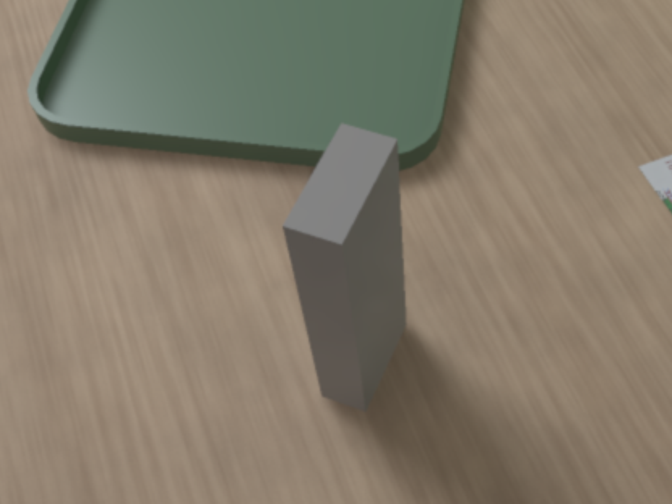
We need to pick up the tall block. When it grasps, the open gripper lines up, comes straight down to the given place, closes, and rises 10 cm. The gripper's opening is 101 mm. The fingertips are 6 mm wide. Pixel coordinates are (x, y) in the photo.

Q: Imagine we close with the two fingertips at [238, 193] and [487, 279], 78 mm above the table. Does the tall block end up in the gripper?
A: Yes.
